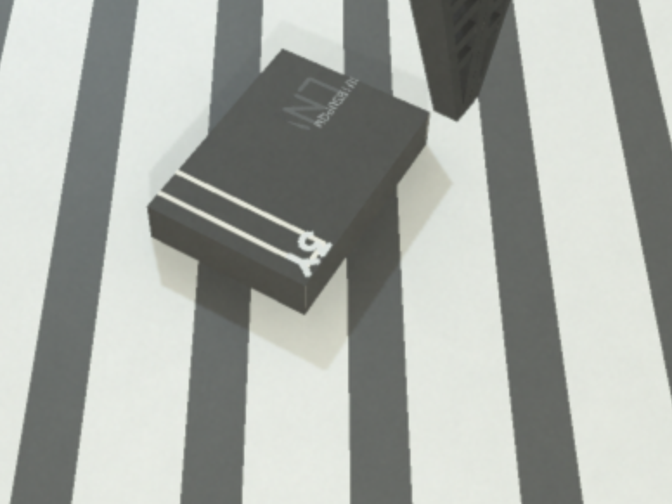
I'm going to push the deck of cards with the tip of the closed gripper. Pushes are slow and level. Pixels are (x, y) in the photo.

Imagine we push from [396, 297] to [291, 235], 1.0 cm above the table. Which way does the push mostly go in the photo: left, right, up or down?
left

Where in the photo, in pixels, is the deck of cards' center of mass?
[292, 173]

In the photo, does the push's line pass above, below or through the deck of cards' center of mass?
Below it

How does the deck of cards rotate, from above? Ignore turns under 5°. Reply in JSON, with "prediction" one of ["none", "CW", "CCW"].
{"prediction": "CW"}
